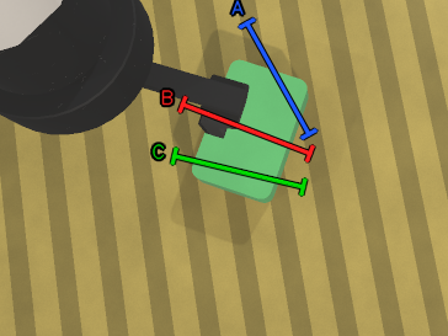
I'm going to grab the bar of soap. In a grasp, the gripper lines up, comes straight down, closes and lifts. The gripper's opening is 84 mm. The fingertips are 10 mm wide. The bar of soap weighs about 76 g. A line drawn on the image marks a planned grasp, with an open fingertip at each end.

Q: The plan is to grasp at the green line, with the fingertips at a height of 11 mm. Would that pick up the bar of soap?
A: Yes.
